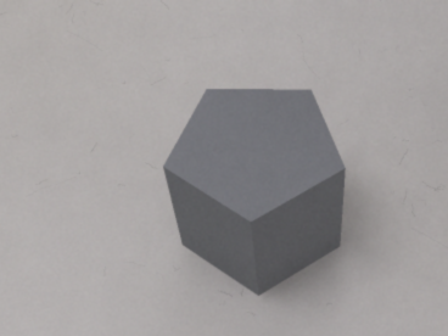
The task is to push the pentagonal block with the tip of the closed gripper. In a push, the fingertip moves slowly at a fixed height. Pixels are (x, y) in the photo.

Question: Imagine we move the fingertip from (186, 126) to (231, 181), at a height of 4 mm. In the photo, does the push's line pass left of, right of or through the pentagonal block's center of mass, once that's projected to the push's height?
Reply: Through it

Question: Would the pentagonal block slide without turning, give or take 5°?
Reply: Yes.
